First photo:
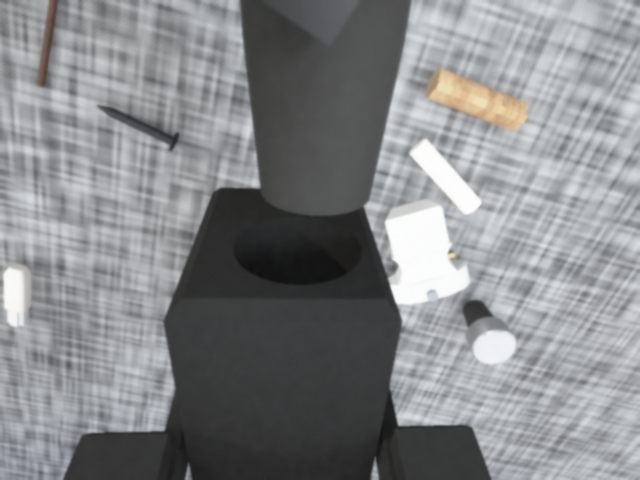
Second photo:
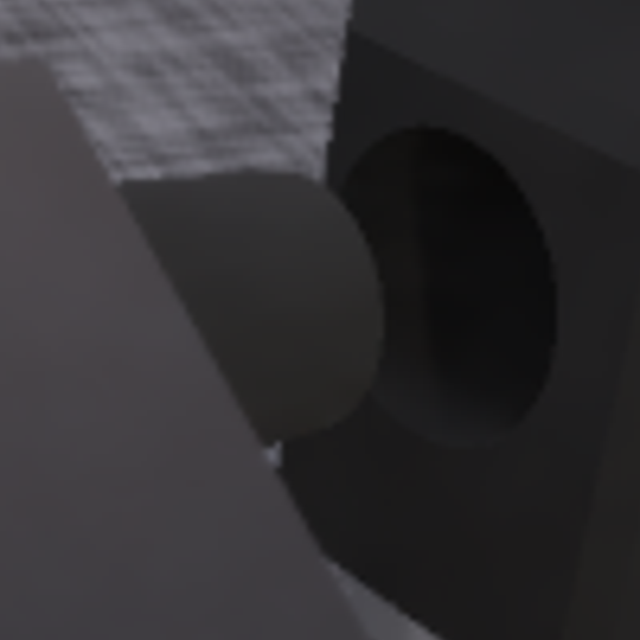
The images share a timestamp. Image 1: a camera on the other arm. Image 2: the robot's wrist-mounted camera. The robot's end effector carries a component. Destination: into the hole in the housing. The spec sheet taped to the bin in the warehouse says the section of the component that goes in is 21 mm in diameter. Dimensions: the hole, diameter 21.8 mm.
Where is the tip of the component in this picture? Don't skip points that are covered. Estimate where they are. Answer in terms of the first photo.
[315, 190]
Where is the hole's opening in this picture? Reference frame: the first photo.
[298, 246]
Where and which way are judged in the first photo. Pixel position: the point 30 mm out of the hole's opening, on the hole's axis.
[304, 55]
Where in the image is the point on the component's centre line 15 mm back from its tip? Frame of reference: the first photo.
[320, 91]
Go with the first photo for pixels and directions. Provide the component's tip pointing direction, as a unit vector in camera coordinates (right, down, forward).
[-0.05, 0.86, 0.51]
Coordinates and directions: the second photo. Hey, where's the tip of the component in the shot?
[292, 298]
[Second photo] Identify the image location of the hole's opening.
[436, 287]
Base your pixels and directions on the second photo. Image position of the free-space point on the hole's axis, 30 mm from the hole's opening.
[73, 372]
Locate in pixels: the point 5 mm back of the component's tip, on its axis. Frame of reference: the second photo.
[233, 311]
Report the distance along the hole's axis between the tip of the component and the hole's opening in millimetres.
10.5 mm
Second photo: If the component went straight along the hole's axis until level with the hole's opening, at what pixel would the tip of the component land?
[412, 271]
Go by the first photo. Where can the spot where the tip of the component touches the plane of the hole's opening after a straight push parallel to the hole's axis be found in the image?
[312, 247]
